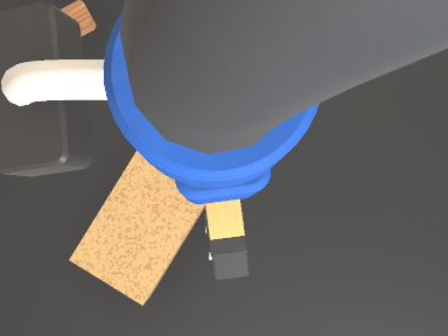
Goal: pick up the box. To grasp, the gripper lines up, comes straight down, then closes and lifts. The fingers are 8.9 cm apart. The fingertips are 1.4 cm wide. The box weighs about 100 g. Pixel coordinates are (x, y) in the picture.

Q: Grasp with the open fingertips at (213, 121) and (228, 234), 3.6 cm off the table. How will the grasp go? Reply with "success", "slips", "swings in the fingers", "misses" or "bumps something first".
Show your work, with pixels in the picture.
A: Way in: clear.
The fingers overlap it by 1.8 cm from their tips.
They meet a corner or a slope.
That's too steep for friction to hold.
Answer: slips
